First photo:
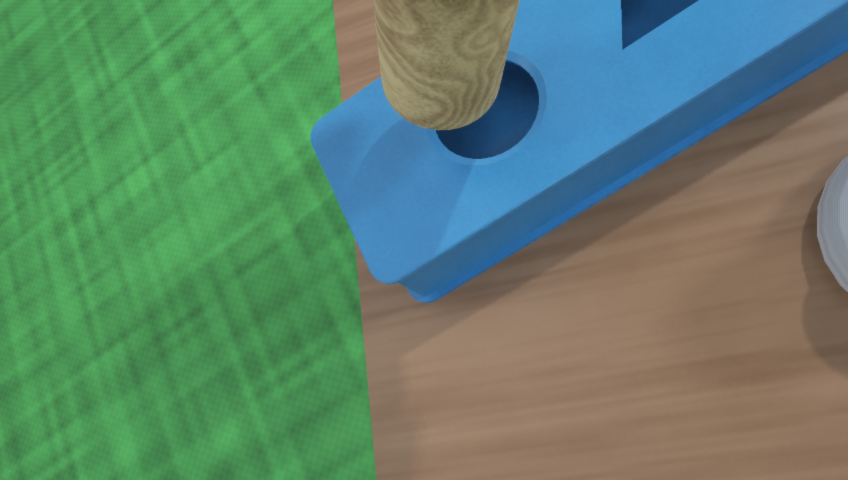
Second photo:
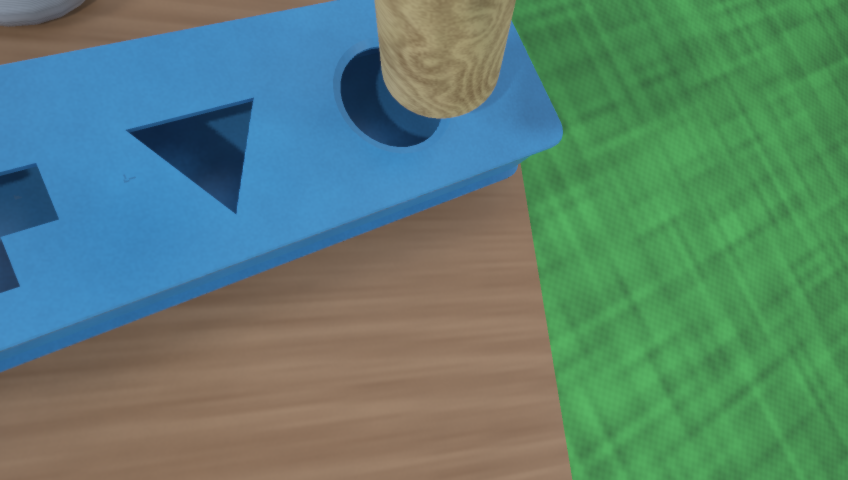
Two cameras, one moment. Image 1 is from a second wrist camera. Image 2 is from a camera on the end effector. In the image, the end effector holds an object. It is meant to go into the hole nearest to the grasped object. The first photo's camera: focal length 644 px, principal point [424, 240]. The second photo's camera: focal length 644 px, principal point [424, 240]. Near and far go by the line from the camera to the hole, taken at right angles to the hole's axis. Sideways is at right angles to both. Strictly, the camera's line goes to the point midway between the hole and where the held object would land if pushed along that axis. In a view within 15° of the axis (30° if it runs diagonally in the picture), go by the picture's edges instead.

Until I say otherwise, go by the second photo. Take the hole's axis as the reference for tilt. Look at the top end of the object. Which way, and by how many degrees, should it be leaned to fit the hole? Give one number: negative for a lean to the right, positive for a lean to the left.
-19°

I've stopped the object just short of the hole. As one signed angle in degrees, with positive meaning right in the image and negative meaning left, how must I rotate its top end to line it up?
19°

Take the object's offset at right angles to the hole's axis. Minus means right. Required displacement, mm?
4.2 mm

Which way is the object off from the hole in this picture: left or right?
right

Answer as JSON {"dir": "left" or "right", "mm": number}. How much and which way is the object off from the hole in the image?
{"dir": "right", "mm": 4.2}
